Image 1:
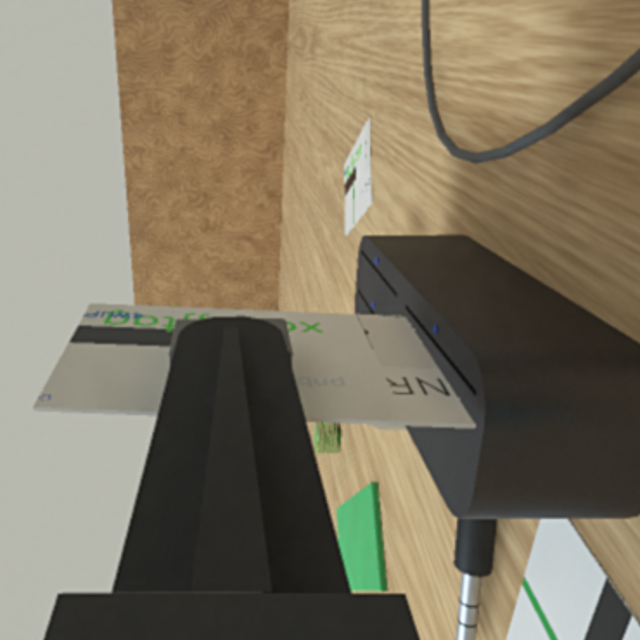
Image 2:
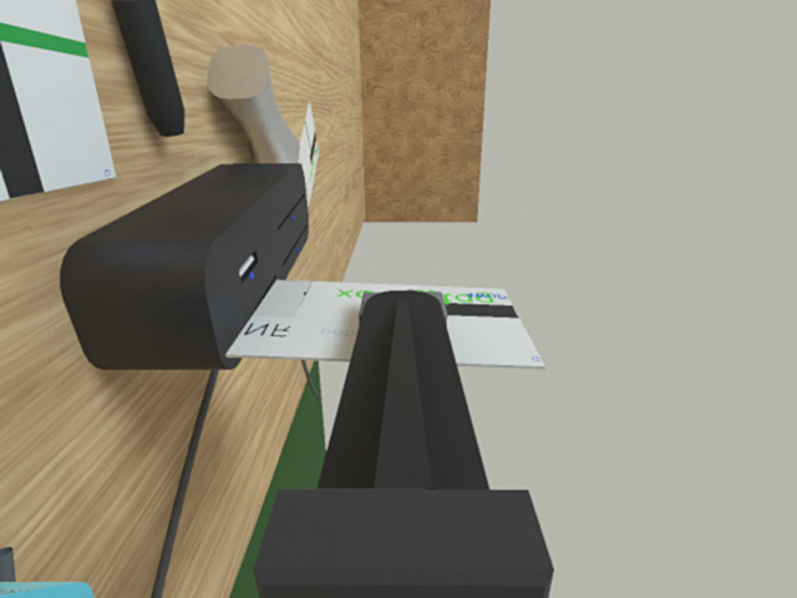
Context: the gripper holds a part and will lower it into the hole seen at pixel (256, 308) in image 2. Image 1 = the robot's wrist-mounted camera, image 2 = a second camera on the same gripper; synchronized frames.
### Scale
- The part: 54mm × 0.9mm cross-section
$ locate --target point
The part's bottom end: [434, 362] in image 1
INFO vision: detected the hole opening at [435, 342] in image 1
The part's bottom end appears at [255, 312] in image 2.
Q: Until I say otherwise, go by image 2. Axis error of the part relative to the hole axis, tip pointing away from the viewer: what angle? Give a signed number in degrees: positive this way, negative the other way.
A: -1

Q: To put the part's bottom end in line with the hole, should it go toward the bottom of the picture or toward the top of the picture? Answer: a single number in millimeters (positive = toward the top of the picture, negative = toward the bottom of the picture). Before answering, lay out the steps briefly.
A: Tip at [255, 312], hole at [256, 308]
Gap along the axis ≈ 1.9 mm
Pushed straight in, it lands at [249, 312]
Its miss has a component of 3.4 px toward the bottom of the picture
Scale that way ≈ 3.03 px/mm
Offset = 3.4 / 3.03 = 1.1 mm
So: 1.1

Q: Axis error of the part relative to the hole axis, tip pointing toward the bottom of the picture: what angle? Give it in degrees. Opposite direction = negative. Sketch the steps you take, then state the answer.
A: Tip at [255, 312]
50 mm back along its center line: [410, 318]
If it were straight, that would be at [410, 311]
The difference has a component of 6.4 px toward the bottom of the picture
At about 3.11 px/mm, that's 6.4 / 3.11 = 2.1 mm
Its back end leans asin(2.1 / 50) = 2° that way, so its tip points toward the top of the picture
So: -2

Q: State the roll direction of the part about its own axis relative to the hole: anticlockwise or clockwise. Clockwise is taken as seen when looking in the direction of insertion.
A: Clockwise

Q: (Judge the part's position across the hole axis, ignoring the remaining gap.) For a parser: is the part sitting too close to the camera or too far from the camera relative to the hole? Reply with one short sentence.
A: It is too close to the camera.
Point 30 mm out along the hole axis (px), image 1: [310, 343]
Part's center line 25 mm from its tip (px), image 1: [327, 358]
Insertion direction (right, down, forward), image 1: [1.00, 0.00, -0.01]
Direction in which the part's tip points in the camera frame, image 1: [1.00, 0.04, 0.01]
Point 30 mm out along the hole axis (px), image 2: [345, 308]
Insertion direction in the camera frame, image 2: [-1.00, 0.00, 0.01]
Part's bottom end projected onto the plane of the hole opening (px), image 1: [442, 362]
